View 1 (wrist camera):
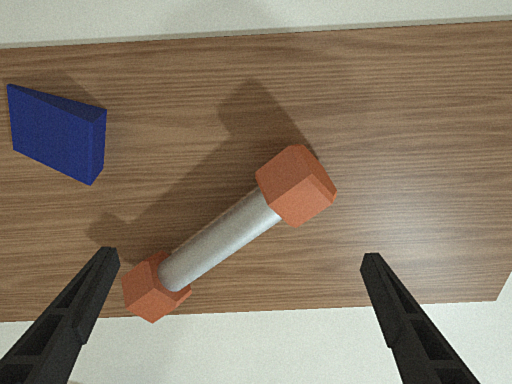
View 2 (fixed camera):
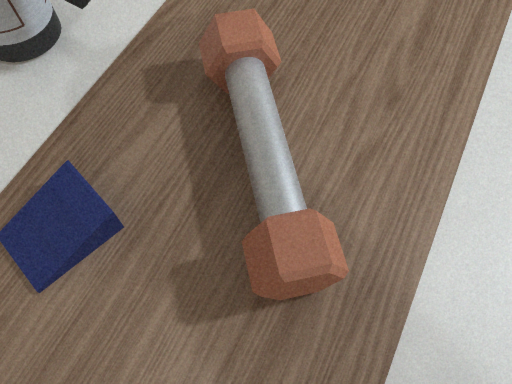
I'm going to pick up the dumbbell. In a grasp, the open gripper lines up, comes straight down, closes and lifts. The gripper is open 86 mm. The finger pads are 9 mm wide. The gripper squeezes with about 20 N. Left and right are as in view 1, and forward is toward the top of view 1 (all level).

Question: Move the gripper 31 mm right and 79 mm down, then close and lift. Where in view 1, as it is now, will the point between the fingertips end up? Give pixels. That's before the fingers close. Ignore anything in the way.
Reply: (301, 154)

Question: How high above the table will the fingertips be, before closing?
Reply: 23 mm

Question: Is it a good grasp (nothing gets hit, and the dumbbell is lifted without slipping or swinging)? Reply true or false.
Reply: false

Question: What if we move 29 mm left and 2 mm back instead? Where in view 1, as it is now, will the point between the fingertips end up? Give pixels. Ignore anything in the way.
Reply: (161, 262)

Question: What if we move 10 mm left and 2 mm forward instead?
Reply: (212, 254)
